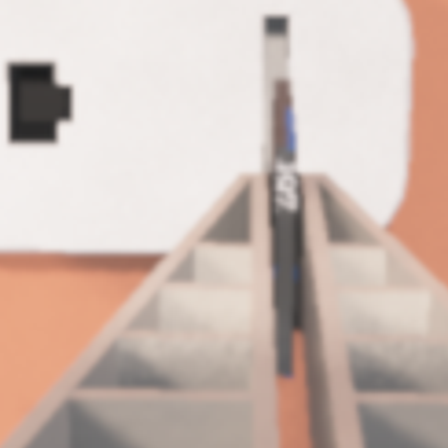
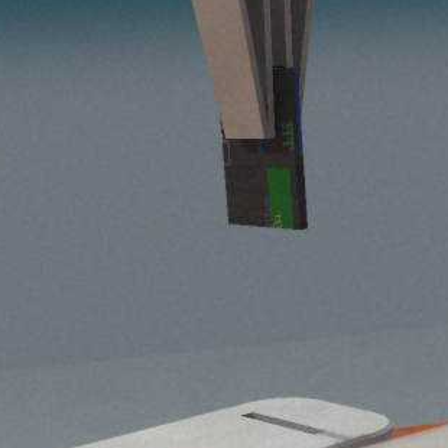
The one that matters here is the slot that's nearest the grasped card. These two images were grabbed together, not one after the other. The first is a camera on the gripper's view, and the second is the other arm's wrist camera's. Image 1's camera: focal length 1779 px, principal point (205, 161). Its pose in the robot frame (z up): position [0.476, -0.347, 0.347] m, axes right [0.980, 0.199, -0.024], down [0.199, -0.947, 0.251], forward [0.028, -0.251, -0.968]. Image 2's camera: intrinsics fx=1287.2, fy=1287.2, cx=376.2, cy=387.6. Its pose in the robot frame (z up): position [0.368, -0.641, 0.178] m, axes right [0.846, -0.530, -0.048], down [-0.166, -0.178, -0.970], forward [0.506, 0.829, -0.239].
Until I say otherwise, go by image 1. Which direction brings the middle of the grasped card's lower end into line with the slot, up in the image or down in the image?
Down
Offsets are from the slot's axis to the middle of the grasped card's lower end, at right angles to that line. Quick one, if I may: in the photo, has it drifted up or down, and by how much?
Up, 0.7 mm
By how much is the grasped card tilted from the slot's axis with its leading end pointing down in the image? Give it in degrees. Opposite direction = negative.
0
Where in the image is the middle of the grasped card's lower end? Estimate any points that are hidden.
(280, 180)
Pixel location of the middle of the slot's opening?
(275, 105)
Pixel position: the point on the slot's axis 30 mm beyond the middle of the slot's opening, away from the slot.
(278, 159)
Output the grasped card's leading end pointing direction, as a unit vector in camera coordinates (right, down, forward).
[0.03, -0.25, 0.97]
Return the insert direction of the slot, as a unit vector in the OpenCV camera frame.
[0.02, -0.25, 0.97]
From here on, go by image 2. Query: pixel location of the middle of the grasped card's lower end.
(267, 226)
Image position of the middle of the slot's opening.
(282, 423)
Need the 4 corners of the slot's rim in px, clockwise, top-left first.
(240, 415), (253, 412), (327, 431), (314, 434)
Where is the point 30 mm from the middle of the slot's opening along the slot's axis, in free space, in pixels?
(273, 286)
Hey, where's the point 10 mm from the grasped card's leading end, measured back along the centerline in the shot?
(263, 178)
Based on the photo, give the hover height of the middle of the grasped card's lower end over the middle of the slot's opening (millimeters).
42.6
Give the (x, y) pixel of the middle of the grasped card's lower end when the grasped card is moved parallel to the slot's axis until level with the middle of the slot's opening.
(280, 422)
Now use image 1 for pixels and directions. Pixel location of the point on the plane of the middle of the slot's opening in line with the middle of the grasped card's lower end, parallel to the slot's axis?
(275, 100)
